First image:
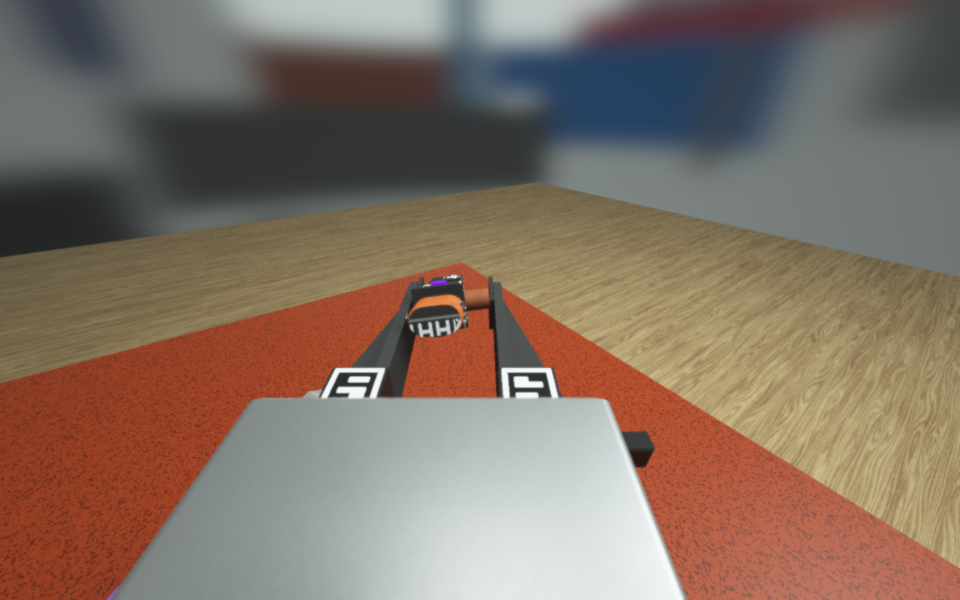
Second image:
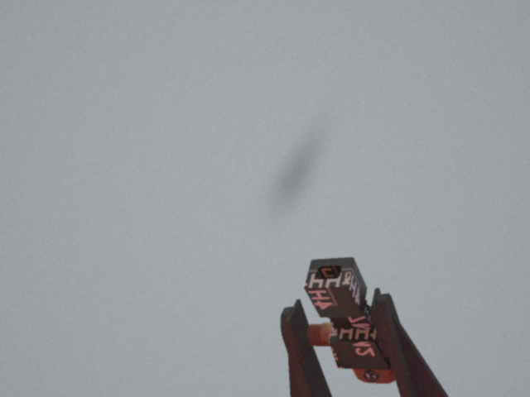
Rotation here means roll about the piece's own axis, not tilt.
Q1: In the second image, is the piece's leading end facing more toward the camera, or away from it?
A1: toward

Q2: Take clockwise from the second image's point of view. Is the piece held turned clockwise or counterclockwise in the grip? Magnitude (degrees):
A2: clockwise, 7°
